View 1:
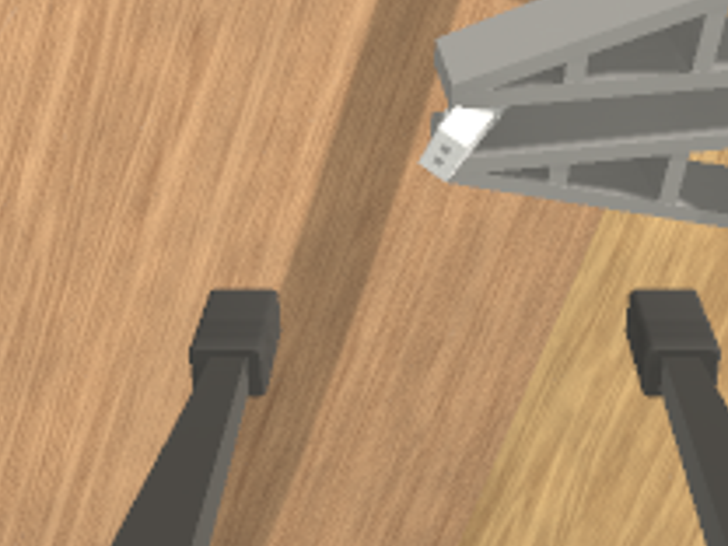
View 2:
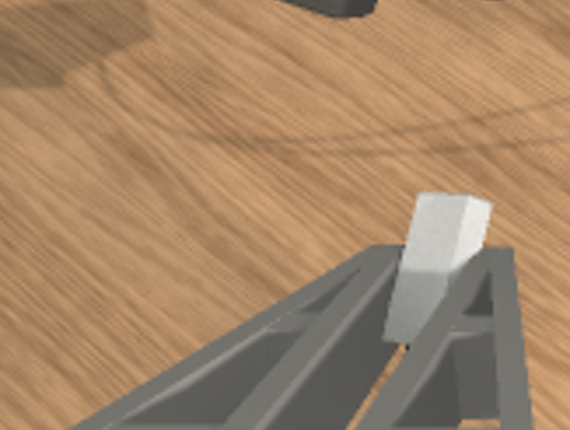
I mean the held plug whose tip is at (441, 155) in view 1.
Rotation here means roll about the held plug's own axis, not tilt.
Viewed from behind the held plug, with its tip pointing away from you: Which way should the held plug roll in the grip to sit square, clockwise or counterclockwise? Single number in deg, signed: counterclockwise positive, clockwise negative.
-20

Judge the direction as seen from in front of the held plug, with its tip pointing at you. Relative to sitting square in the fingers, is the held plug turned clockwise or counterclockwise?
Clockwise

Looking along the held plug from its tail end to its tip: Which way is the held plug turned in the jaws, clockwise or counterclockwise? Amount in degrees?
Counterclockwise, 20 degrees

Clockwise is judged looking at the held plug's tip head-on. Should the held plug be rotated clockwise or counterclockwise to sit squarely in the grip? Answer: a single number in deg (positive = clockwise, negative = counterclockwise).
-20
